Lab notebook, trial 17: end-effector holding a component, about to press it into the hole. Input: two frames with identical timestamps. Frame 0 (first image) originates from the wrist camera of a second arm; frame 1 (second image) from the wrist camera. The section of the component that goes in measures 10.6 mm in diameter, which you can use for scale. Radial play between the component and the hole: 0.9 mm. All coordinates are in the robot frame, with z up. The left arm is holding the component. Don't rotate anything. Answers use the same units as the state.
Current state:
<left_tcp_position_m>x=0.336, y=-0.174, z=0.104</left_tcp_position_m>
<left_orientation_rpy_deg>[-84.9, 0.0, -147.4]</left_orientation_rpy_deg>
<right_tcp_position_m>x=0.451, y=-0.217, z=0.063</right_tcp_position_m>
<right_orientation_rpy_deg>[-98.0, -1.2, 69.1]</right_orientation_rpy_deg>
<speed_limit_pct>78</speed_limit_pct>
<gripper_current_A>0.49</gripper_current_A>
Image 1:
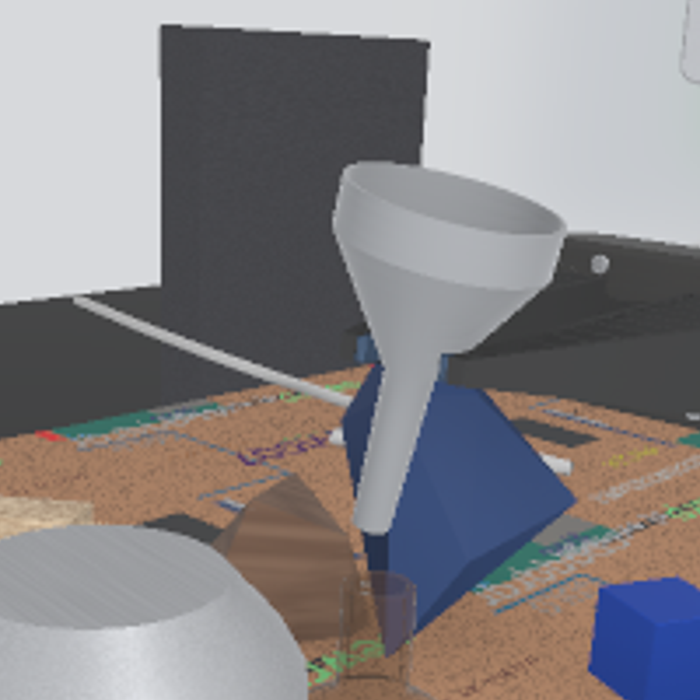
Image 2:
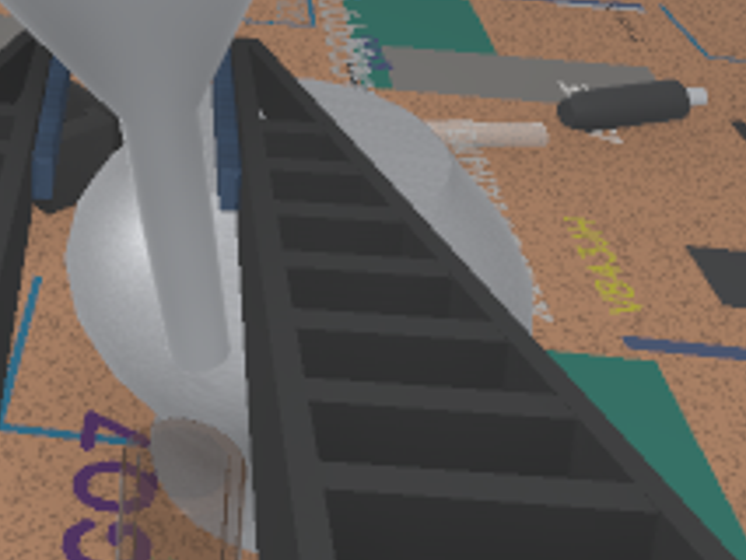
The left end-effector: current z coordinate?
0.104
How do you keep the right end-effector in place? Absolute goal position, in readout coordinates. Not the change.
x=0.451, y=-0.217, z=0.063
